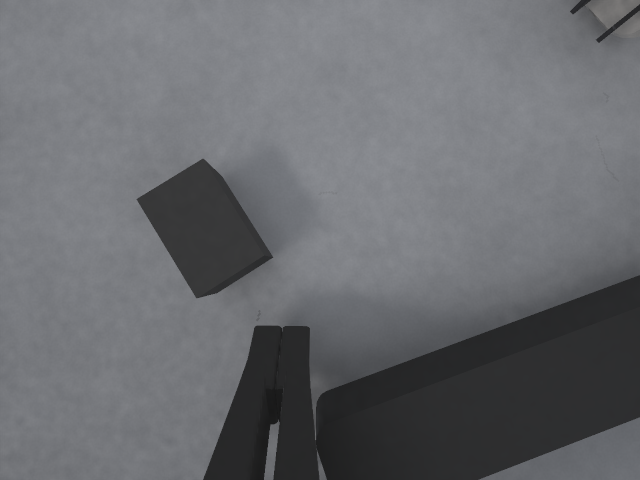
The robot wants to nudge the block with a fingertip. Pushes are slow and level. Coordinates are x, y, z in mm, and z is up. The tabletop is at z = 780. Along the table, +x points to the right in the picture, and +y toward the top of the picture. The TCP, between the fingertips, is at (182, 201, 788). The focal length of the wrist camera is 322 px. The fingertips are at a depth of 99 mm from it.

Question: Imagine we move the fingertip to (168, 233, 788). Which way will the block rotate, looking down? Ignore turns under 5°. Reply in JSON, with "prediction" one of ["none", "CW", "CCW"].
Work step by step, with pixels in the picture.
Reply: The push goes from (283, 344) to (240, 242).
In the picture, it goes mostly up.
The center of mass is at (210, 230).
The push's line passes right of the center of mass.
Pushing up, right of the center of mass, turns it counterclockwise.
Answer: {"prediction": "CCW"}

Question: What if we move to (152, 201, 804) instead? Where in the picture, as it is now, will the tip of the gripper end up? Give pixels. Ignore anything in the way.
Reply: (161, 360)

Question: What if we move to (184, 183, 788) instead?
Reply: (289, 406)

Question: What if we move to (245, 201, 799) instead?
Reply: (507, 353)

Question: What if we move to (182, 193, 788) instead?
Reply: (283, 372)

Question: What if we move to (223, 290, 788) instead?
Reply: (409, 70)
